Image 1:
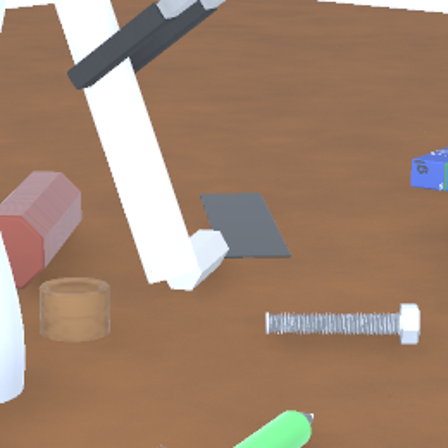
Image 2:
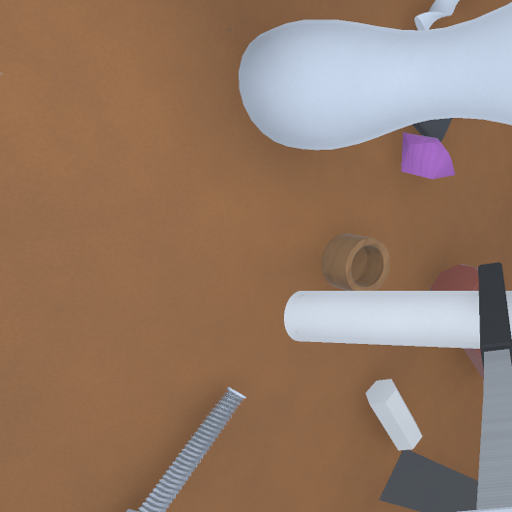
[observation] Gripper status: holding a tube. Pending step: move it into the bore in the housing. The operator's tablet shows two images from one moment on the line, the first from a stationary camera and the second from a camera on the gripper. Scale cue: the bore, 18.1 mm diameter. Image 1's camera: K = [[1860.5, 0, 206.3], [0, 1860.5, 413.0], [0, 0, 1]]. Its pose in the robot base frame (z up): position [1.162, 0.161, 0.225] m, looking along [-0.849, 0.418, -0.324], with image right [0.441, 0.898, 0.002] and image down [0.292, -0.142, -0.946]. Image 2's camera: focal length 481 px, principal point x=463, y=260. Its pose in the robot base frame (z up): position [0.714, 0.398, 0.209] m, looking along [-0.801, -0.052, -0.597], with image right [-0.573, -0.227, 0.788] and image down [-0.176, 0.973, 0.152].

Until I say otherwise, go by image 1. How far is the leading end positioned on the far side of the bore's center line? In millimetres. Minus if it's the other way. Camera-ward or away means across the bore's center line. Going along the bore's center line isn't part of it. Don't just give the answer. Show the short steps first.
Image 1: leading end at x=173, y=274, bore at x=74, y=285
Image 2: leading end at x=301, y=315, bore at x=369, y=266
Let g be the gap along the axis, d the offset away from image 1's camera, and s the offset to the right in image 1
s ≈ 34.4 mm
In image 1 it looks 3.2 mm out along the axis: 0.97 g + 0.26 d - 0.01 s = 3.2
In image 2 it looks -19.0 mm out along the axis: 0.68 g + 0.68 d - 0.29 s = -19.0
Solving: g = 9.9 mm, d = -23.1 mm
Answer: -23.1

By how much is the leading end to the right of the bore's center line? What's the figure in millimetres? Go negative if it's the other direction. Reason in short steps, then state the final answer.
Leading end at x=173, y=274, bore at x=74, y=285
Gap along the axis ≈ 9.7 mm
Pushed straight in, it lands at x=173, y=302
Its miss has a component of 99.3 px to the right
Scale that way ≈ 2.89 px/mm
Offset = 99.3 / 2.89 = 34.4 mm
Answer: 34.4

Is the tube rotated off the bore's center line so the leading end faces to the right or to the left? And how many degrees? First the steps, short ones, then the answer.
Leading end at x=173, y=274
50 mm back along its center line: x=126, y=133
If it were straight, that would be at x=173, y=128
The difference has a component of 46.4 px to the left
At about 3.0 px/mm, that's 46.4 / 3.0 = 15.5 mm
Its tail end leans asin(15.5 / 50) = 18° that way, so its leading end points to the right
Answer: 18° right

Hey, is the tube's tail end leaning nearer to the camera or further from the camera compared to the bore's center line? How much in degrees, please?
10° further

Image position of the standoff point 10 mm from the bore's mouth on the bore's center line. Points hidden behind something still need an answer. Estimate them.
x=73, y=258

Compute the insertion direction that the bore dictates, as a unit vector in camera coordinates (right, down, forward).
[0.00, 0.95, 0.32]

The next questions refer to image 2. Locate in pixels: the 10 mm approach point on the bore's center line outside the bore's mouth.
x=385, y=270

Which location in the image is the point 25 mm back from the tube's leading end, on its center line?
x=362, y=317

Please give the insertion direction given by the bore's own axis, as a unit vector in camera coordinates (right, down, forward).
[-0.79, -0.15, 0.60]

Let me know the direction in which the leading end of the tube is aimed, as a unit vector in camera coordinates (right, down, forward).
[-0.95, 0.02, 0.33]

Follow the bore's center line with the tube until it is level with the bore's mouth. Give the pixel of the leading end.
x=285, y=310

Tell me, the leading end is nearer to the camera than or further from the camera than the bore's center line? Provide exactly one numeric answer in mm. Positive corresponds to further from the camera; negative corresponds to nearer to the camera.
-32.6

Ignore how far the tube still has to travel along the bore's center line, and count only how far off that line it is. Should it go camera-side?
No.

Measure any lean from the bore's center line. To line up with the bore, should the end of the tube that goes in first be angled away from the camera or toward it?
away

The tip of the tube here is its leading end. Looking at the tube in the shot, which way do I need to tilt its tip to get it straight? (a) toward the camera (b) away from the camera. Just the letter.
b
